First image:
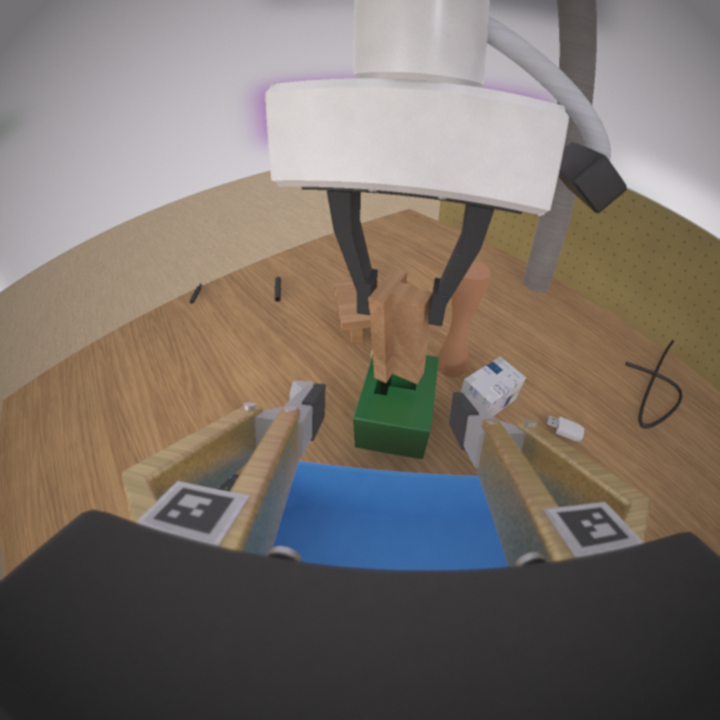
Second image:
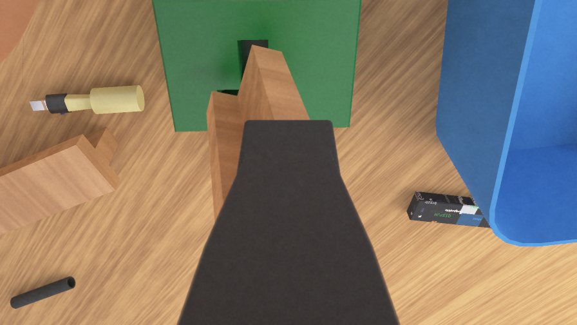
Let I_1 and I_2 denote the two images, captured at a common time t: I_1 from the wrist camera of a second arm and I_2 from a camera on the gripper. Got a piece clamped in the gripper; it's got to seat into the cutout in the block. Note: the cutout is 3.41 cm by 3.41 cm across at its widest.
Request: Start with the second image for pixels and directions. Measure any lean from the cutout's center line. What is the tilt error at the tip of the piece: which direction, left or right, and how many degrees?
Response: Left, 8°
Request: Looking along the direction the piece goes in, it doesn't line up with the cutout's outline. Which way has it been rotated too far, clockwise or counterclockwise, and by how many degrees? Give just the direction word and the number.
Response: clockwise 18
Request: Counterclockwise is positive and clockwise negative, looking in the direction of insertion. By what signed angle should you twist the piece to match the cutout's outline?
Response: +18°
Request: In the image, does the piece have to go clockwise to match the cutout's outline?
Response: No.
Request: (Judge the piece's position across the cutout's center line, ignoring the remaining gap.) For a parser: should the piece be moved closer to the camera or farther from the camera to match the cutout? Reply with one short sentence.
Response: It should be moved farther from the camera.
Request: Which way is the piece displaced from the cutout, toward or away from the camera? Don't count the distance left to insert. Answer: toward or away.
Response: toward
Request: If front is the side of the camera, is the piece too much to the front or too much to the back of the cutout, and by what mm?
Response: Too much to the front, 3.6 mm.
